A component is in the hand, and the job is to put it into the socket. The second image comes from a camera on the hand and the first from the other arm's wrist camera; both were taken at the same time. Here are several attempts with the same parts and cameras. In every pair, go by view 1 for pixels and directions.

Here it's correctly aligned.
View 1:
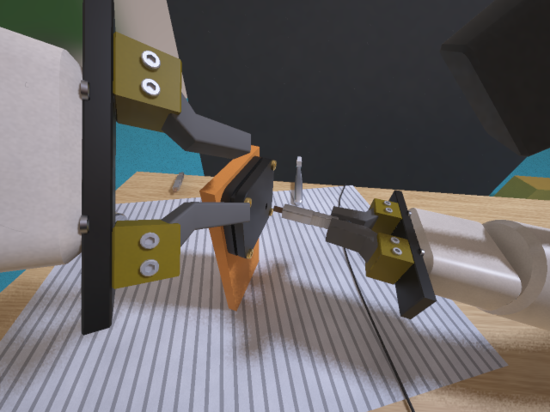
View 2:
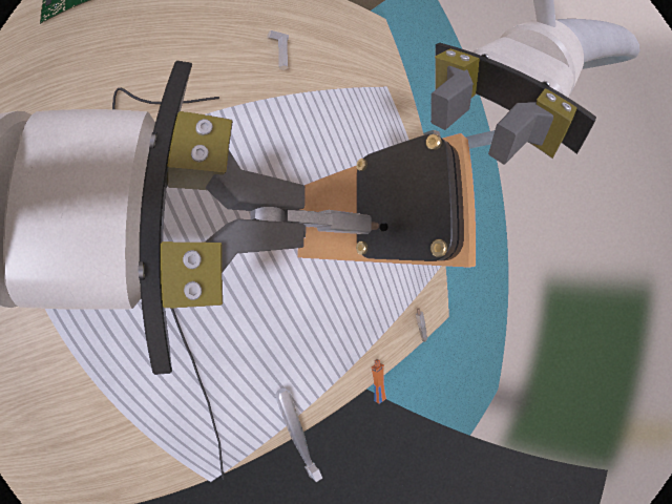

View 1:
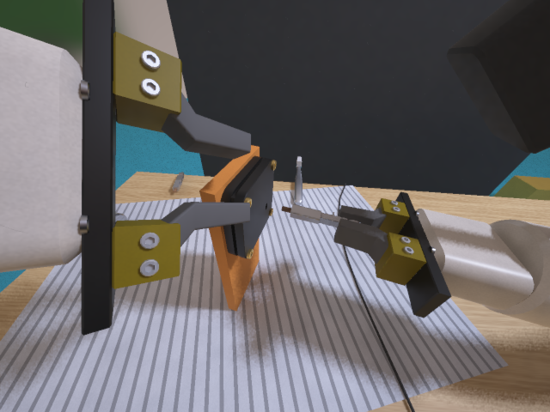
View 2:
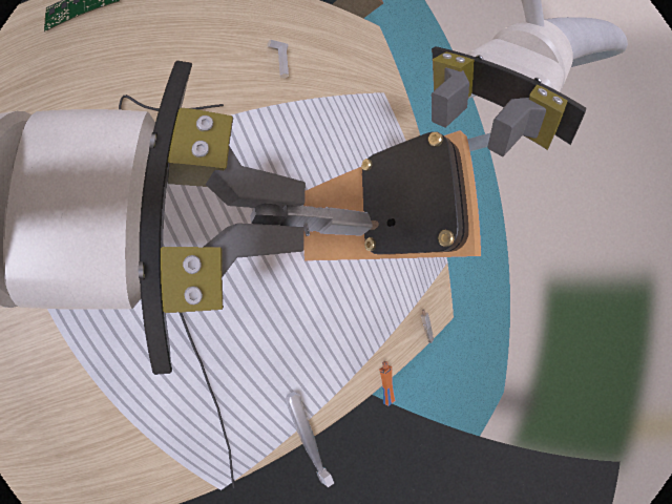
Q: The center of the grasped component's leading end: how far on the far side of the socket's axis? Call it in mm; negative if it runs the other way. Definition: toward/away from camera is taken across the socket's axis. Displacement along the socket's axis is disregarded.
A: 2
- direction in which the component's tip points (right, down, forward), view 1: [-0.95, -0.23, 0.19]

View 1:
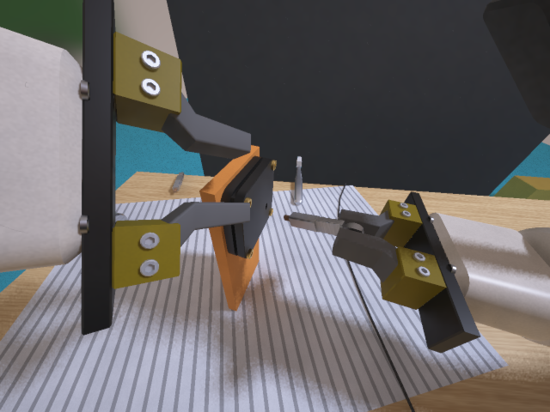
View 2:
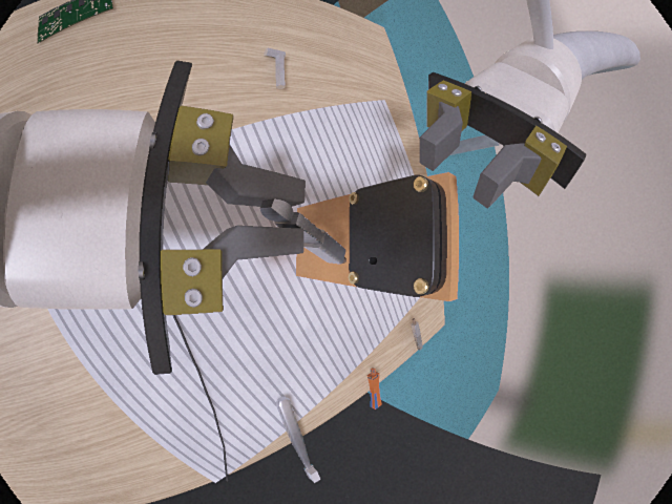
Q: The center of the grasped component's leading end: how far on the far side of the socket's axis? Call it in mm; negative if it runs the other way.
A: 4
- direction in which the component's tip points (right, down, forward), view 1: [-0.73, -0.11, 0.67]

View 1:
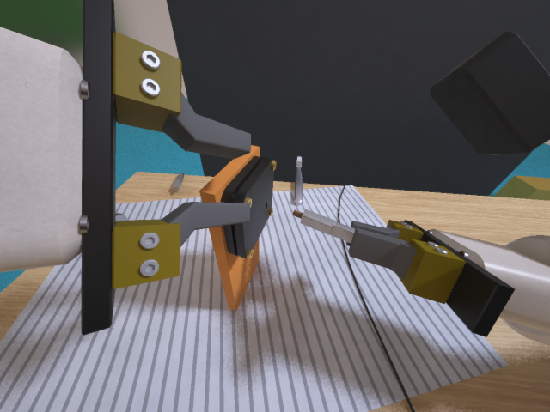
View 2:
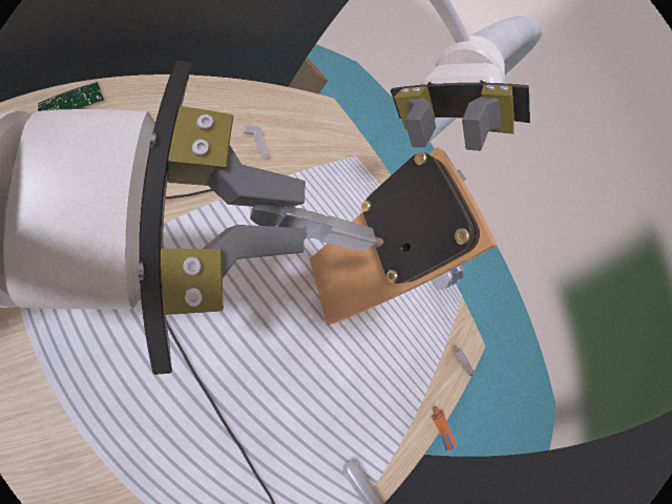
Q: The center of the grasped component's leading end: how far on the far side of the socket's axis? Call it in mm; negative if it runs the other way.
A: -2
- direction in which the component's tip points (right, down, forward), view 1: [-0.88, -0.35, 0.33]

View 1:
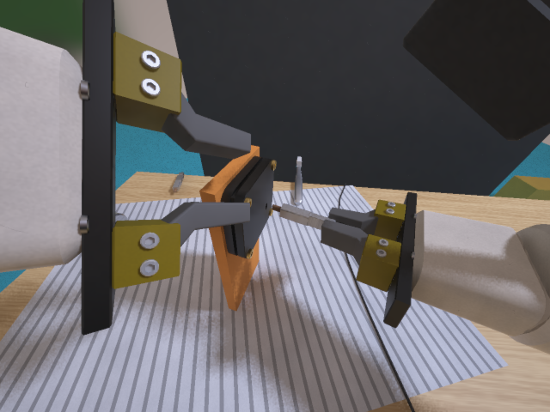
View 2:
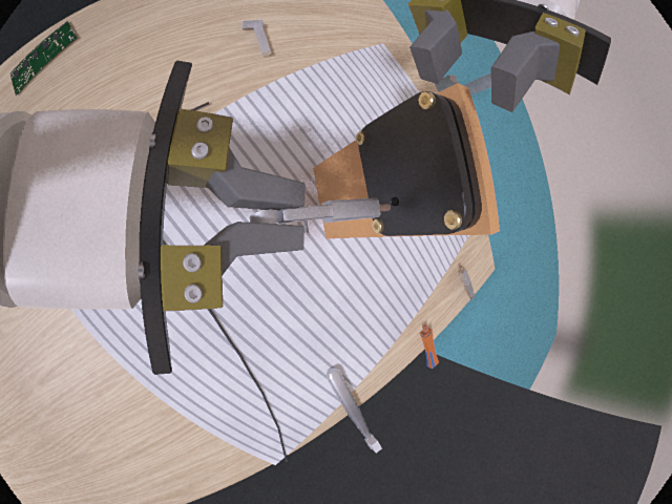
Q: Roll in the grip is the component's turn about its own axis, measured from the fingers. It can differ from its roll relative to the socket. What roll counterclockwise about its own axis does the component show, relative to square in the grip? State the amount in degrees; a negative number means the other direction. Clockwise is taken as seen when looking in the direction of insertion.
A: -2
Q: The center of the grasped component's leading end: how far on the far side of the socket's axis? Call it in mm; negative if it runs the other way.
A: 2
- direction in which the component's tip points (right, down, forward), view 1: [-0.93, -0.30, 0.23]
